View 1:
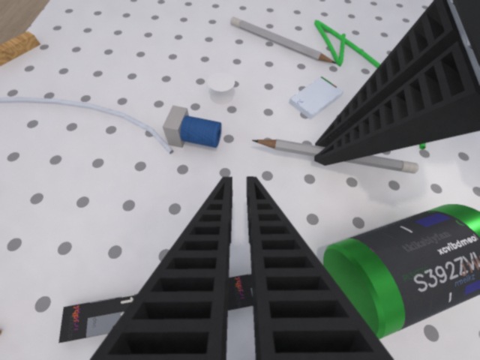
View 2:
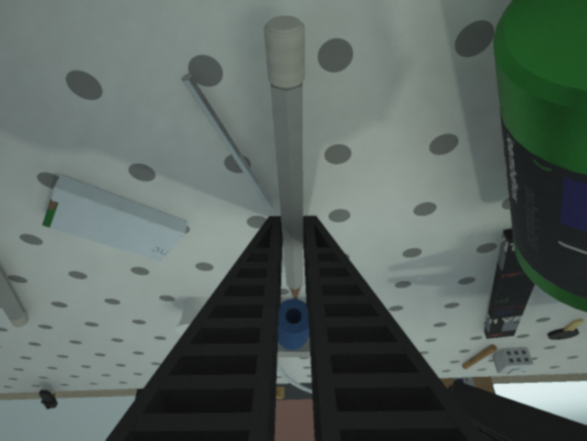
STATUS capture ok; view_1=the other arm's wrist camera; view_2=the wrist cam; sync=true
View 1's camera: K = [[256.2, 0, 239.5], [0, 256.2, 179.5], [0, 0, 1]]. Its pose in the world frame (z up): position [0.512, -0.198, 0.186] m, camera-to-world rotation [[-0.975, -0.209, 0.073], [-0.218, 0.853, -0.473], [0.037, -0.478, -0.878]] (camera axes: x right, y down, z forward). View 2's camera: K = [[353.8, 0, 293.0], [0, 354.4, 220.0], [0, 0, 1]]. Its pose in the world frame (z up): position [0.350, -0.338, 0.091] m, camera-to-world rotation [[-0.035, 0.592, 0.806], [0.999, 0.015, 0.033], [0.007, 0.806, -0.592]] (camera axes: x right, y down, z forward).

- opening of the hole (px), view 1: (218, 135)
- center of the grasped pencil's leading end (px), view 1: (251, 140)
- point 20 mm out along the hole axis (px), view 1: (241, 139)
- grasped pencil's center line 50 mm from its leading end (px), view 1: (311, 150)
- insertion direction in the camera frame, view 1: [-0.98, -0.21, 0.07]
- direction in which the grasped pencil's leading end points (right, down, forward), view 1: [-0.98, -0.17, 0.02]
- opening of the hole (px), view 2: (293, 315)
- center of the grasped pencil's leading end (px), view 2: (295, 299)
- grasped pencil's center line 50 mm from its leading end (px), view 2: (293, 246)
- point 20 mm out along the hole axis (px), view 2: (295, 302)
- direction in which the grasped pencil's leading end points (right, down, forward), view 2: [0.02, 0.61, 0.79]
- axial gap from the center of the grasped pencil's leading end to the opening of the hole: 2.9 cm
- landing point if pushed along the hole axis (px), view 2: (293, 319)
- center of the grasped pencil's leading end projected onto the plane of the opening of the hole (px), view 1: (218, 133)
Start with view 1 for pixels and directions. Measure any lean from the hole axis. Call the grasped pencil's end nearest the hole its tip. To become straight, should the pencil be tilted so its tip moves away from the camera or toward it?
It should be tilted so its tip moves away from the camera.
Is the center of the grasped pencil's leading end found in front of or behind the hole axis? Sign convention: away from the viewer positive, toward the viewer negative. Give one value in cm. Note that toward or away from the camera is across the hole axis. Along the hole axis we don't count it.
-0.2
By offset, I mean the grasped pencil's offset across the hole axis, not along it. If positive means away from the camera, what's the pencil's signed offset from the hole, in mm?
-2 mm
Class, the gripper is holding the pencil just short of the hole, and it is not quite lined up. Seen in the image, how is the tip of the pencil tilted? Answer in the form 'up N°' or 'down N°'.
down 2°
